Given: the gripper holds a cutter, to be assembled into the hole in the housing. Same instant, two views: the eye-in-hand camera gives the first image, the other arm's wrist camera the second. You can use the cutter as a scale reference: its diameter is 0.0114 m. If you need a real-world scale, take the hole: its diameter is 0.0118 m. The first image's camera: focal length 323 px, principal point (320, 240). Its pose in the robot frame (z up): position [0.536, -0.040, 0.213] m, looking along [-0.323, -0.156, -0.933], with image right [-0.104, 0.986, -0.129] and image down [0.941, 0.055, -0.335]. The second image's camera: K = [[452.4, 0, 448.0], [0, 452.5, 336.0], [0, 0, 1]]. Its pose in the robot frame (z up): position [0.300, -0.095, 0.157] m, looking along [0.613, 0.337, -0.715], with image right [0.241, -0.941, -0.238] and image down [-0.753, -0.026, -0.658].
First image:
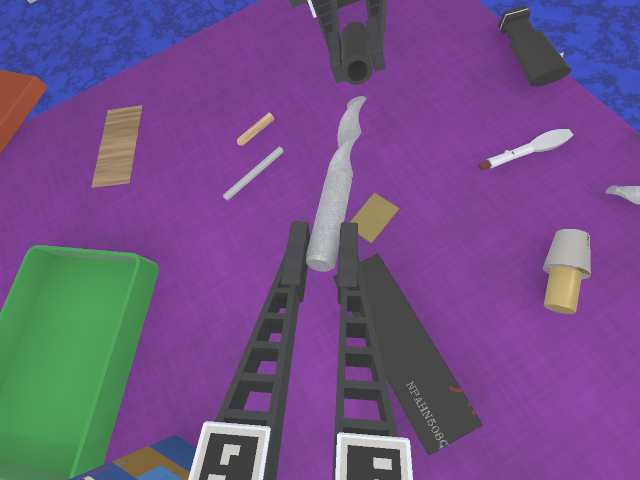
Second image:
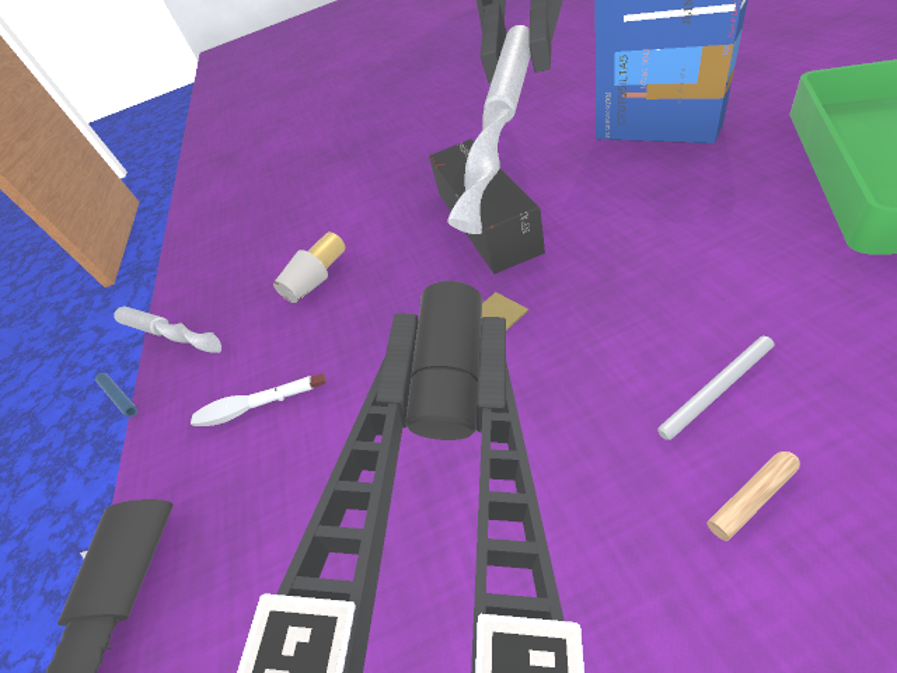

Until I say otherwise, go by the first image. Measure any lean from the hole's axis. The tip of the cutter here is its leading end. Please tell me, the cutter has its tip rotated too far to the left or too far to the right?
Too far to the right.

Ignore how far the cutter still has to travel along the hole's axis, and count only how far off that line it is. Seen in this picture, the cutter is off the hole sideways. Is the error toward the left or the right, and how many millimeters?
Toward the left, 1.9 mm

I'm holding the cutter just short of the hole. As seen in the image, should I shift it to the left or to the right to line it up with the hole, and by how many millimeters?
To the right, 1.9 mm

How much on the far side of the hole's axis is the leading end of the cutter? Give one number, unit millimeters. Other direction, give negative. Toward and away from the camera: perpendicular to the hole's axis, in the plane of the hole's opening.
0.6
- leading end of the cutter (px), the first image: (356, 102)
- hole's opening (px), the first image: (357, 71)
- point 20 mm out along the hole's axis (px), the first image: (359, 92)
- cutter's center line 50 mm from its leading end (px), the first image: (340, 172)
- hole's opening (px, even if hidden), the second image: (452, 298)
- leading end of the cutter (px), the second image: (464, 226)
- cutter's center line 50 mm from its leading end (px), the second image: (497, 117)
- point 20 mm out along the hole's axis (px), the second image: (456, 243)
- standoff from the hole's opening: 26.9 mm
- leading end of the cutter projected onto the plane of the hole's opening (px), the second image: (459, 298)
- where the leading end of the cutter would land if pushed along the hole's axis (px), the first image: (354, 72)
